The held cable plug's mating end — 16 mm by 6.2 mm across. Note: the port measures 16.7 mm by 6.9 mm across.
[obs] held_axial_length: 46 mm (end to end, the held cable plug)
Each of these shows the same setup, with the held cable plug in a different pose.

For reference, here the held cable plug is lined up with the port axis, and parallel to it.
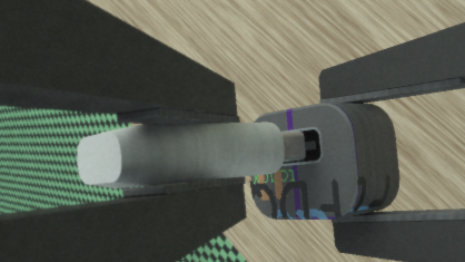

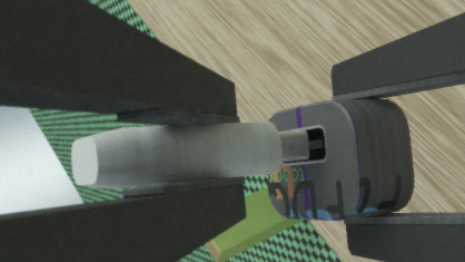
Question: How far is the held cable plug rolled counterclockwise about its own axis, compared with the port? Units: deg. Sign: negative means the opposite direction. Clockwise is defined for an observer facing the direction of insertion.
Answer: 0
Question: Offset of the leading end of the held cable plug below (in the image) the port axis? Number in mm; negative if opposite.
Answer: 0.0
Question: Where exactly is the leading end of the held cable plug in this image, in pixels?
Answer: (287, 147)
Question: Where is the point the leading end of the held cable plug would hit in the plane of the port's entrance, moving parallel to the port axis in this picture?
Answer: (300, 146)
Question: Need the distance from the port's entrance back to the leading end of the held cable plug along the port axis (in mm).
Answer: 3.8 mm

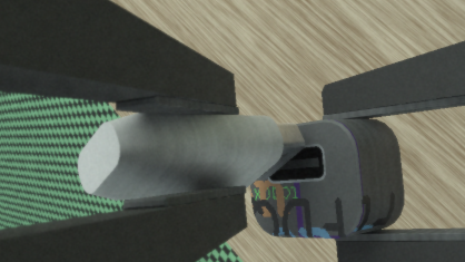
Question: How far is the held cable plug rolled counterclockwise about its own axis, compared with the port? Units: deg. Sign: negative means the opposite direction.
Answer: 27
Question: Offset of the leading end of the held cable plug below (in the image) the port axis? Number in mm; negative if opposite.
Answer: -2.9
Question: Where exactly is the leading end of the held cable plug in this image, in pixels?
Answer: (279, 152)
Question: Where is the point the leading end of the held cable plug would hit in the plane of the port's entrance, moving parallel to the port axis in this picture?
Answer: (286, 152)
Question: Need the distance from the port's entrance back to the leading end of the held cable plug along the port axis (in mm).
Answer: 2.5 mm

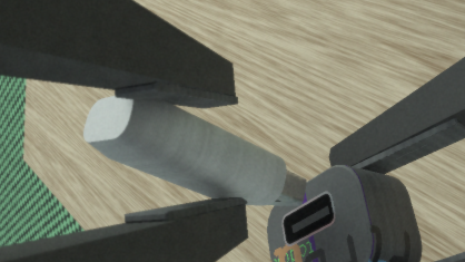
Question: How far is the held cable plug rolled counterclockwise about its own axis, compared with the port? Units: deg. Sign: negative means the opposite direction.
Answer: -21
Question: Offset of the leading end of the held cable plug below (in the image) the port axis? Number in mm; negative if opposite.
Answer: -5.0
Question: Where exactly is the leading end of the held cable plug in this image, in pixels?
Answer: (278, 192)
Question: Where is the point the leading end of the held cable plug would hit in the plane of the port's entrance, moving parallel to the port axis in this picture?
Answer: (309, 197)
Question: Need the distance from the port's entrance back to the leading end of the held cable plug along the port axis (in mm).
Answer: 9.1 mm

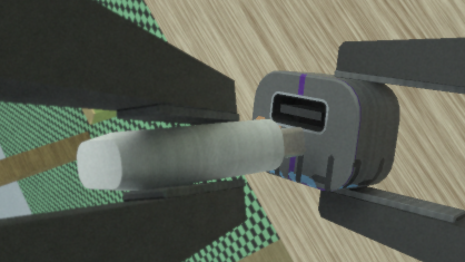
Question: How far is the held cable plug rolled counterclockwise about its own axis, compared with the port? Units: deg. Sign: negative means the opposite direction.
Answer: 13
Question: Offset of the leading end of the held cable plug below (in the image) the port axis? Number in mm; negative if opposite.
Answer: 6.7
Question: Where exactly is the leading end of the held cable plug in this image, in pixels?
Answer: (278, 142)
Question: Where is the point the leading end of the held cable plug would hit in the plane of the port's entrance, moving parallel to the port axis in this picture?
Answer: (301, 141)
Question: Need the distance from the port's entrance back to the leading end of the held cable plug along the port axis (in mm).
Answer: 7.8 mm

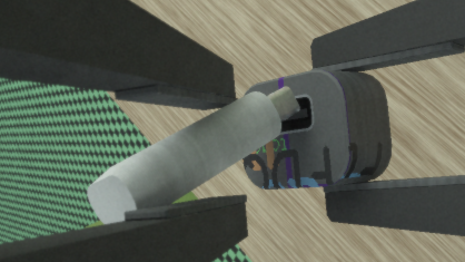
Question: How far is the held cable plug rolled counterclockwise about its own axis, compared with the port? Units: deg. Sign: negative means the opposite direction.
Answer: 11
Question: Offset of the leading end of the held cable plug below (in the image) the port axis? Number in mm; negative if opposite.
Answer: -1.8
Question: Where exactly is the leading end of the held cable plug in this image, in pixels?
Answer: (272, 108)
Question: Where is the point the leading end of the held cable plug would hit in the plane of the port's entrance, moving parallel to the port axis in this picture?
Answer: (283, 108)
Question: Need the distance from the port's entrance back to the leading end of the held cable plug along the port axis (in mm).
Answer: 3.6 mm

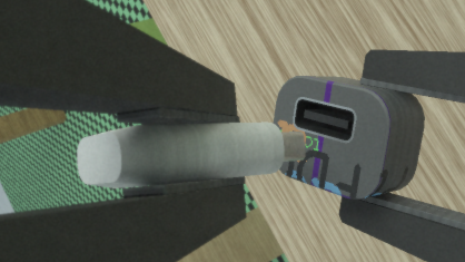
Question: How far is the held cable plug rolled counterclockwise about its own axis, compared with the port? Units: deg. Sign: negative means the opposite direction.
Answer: 19
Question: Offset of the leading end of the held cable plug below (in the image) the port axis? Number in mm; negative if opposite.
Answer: 5.8
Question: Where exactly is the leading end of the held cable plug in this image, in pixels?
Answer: (278, 148)
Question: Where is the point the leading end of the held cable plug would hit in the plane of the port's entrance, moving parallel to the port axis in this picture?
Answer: (311, 145)
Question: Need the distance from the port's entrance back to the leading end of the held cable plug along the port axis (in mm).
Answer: 12.0 mm

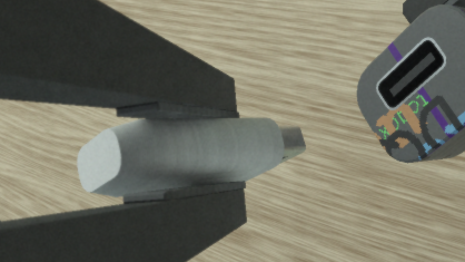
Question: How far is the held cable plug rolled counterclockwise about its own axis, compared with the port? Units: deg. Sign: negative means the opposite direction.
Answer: -15
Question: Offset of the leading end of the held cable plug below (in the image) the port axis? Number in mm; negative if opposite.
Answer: 16.1
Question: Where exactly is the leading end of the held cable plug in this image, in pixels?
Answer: (278, 149)
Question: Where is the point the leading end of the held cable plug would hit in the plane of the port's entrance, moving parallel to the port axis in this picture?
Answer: (333, 145)
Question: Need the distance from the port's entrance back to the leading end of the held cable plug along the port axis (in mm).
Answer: 19.1 mm
